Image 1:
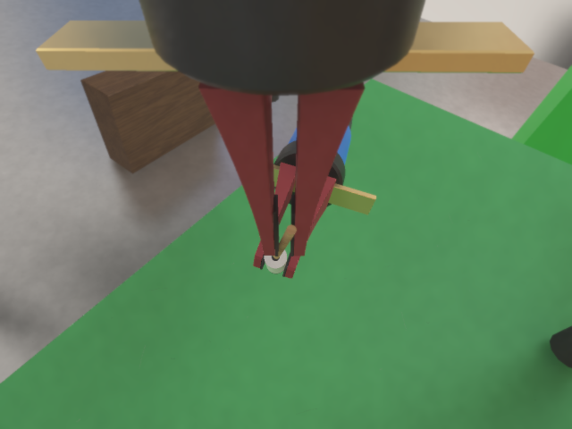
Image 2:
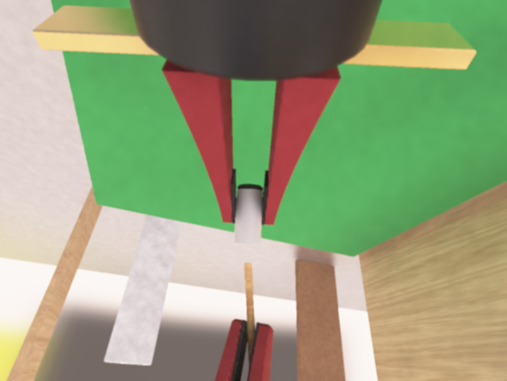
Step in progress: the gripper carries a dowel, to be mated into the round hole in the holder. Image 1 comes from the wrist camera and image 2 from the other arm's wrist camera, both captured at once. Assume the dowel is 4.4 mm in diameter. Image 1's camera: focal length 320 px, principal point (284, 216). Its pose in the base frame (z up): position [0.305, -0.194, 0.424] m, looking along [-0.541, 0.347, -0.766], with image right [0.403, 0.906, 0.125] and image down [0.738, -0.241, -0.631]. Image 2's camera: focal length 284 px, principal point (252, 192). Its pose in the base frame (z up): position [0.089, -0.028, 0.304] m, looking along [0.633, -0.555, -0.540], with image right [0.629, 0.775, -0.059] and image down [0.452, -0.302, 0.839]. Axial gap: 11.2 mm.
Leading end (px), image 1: (276, 255)
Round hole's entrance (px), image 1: (275, 256)
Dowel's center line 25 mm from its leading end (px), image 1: (280, 248)
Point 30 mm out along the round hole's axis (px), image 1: (274, 248)
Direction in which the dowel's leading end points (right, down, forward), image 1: [-0.12, 0.28, 0.95]
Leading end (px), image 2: (248, 262)
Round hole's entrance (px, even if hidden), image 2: (247, 243)
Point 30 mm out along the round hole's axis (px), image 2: (244, 296)
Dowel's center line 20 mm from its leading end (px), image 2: (249, 299)
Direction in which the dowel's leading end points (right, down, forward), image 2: [-0.05, -0.98, 0.19]
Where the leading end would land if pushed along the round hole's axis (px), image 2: (249, 243)
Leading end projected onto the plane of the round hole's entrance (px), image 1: (276, 258)
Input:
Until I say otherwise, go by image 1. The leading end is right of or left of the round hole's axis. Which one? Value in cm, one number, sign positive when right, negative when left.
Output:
0.08
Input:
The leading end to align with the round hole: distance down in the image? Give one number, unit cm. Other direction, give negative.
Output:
-0.10
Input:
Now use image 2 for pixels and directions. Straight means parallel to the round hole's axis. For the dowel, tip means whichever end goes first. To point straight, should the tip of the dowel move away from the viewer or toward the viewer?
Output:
toward
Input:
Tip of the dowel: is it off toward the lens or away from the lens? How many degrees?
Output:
Away from the lens, 2°
